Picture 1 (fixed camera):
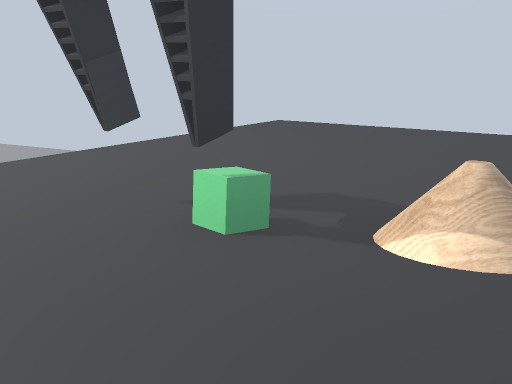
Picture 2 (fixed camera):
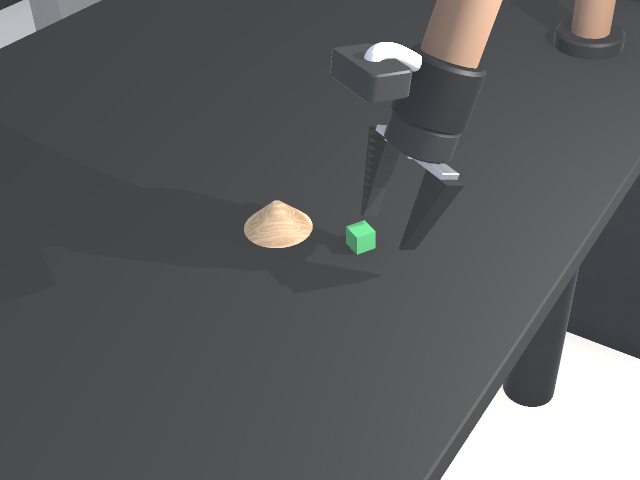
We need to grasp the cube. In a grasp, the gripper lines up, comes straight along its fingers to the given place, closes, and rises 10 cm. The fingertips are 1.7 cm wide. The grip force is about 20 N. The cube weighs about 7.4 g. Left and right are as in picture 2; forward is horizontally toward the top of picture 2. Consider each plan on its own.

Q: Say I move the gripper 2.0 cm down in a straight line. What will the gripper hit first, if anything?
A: The cube

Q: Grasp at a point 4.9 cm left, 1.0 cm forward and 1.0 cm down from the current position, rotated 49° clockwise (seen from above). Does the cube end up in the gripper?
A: No

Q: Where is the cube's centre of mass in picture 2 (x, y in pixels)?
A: (360, 237)

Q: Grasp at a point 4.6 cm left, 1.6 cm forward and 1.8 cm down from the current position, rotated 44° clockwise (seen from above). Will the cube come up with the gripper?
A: No.

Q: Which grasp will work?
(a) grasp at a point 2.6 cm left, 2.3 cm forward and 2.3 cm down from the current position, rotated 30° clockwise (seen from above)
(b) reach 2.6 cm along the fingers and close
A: (a)

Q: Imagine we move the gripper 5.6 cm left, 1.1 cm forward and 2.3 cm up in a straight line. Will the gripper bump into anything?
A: No.

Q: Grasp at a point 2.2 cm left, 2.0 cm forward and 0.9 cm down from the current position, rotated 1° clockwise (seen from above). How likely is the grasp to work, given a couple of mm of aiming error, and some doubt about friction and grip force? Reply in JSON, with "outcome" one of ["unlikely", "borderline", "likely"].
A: {"outcome": "borderline"}

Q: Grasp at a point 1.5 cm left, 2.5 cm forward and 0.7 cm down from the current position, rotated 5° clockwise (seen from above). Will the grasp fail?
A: Yes

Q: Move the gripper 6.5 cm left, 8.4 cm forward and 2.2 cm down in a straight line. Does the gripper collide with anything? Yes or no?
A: Yes

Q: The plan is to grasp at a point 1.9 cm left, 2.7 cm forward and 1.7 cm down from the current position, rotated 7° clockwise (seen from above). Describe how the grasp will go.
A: It's held firmly, and lifts cleanly.

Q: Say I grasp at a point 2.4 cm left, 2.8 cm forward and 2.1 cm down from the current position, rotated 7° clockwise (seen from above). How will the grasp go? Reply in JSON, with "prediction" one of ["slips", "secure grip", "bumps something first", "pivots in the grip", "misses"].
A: {"prediction": "secure grip"}

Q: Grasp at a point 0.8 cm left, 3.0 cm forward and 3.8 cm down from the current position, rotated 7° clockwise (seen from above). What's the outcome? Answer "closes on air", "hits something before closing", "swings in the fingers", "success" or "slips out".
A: hits something before closing

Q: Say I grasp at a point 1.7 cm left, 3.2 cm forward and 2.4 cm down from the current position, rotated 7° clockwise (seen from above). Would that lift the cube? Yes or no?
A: Yes

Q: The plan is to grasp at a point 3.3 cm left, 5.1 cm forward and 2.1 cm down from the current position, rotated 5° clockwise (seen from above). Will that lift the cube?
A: No
